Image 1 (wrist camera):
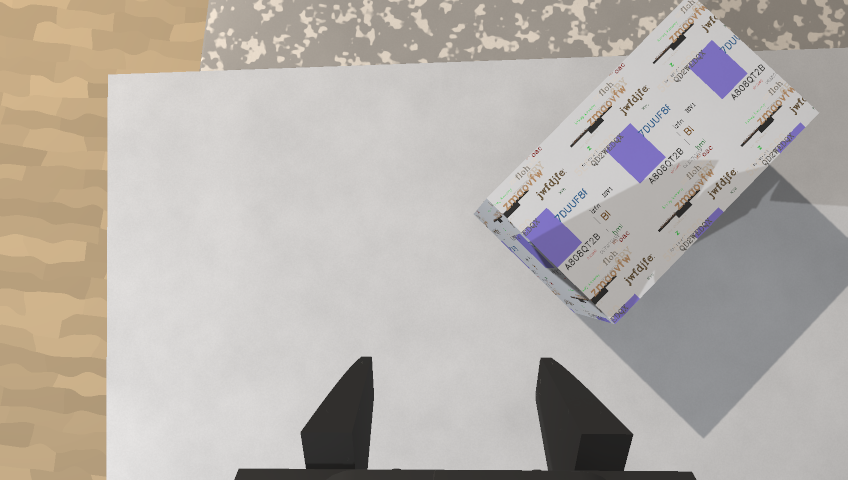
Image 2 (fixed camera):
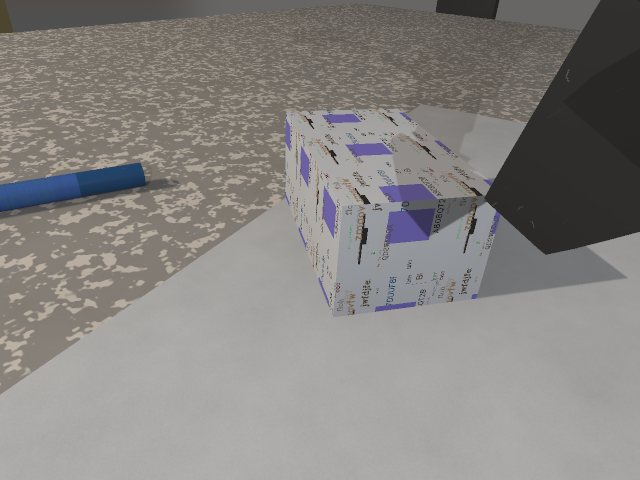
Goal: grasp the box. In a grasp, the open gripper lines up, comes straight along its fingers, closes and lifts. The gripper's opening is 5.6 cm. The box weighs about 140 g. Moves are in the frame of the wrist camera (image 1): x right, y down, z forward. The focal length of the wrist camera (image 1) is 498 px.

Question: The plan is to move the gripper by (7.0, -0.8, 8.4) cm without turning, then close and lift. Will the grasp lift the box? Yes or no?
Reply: No

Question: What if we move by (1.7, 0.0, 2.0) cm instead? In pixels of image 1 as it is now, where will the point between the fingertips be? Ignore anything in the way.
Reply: (496, 362)
